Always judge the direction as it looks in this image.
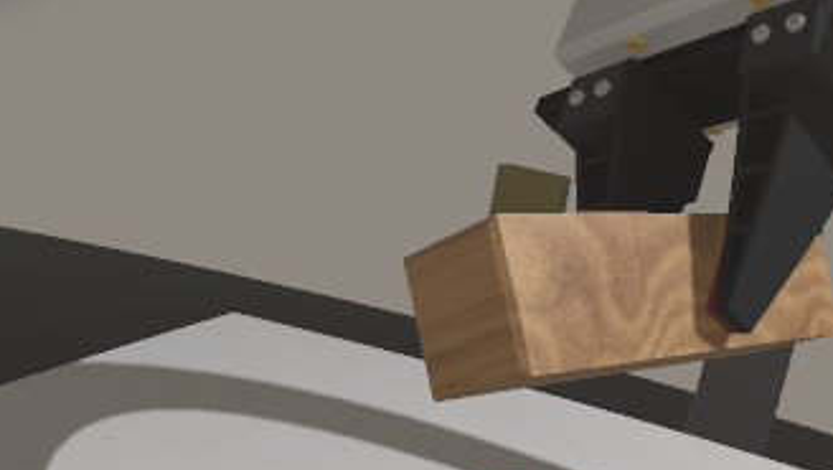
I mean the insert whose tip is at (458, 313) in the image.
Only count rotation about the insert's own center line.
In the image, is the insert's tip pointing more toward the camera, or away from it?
toward

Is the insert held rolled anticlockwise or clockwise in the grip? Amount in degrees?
7 degrees anticlockwise
